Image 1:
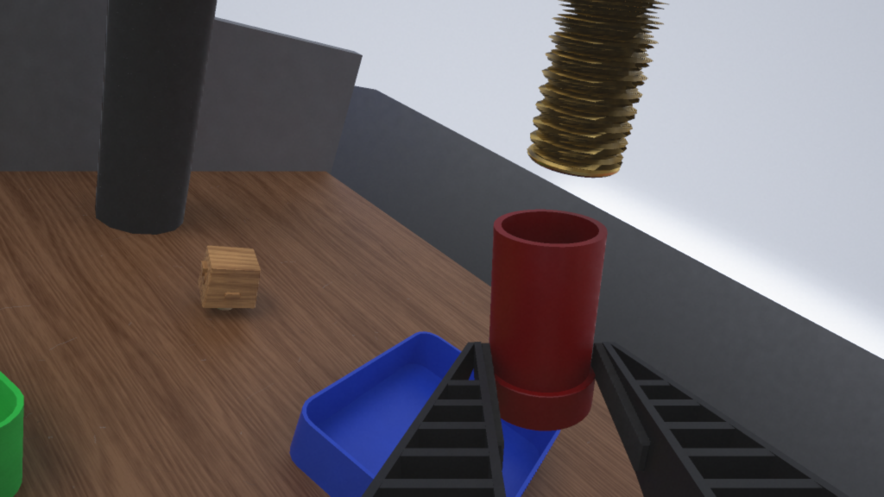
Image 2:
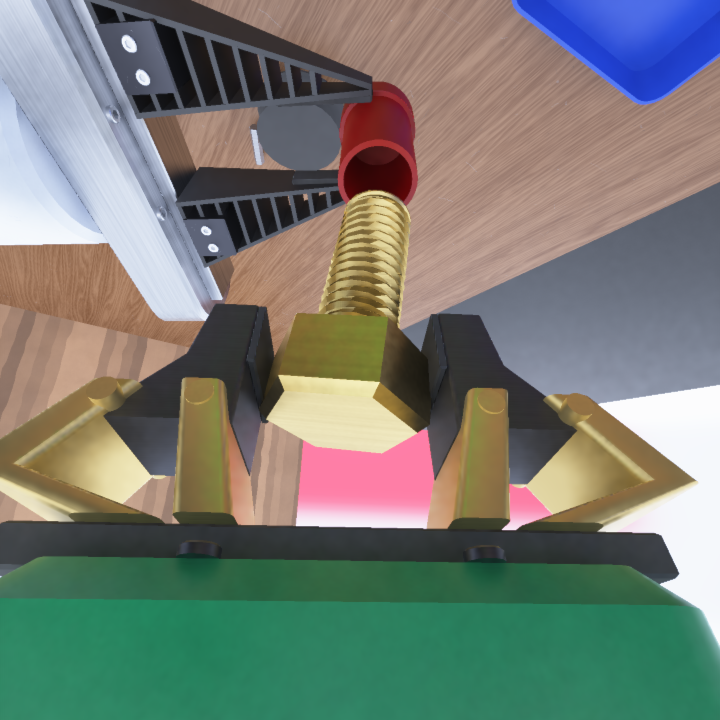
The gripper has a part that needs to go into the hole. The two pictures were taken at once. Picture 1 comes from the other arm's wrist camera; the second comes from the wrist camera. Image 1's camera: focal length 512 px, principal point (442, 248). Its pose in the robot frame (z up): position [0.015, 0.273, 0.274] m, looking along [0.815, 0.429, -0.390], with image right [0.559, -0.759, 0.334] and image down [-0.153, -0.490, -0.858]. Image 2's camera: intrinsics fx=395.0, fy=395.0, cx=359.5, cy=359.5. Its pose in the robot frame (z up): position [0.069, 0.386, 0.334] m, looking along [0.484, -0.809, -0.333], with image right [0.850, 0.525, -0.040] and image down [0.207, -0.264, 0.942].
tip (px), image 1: (572, 161)
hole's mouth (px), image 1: (549, 226)
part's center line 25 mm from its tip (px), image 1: (603, 33)
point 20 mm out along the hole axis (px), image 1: (557, 134)
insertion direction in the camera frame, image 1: [0.00, 0.93, 0.38]
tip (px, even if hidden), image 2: (377, 218)
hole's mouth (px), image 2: (377, 182)
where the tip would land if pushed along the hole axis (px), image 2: (377, 193)
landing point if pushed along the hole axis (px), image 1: (566, 226)

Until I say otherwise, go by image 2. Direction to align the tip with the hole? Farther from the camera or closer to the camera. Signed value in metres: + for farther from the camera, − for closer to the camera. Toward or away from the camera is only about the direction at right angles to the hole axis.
-0.0036

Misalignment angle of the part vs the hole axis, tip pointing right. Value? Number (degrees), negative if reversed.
7

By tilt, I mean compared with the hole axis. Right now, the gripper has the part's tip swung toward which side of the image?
Right

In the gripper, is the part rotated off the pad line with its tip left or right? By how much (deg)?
right, 8°

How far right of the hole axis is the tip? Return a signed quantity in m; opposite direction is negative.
-0.0001

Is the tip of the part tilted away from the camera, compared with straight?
No

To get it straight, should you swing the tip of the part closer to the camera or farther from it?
farther

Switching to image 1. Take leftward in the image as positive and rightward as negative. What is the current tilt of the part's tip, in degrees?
8°

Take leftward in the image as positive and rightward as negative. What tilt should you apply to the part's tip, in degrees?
-8°
